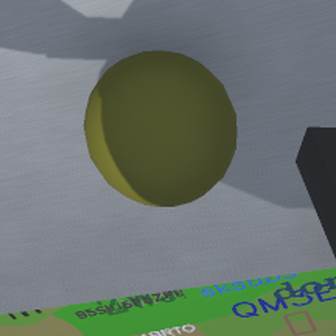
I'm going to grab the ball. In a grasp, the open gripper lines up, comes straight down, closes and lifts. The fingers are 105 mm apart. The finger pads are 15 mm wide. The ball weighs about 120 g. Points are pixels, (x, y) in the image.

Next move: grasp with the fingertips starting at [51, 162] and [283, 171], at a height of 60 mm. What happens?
It slips out of the fingers as they lift.
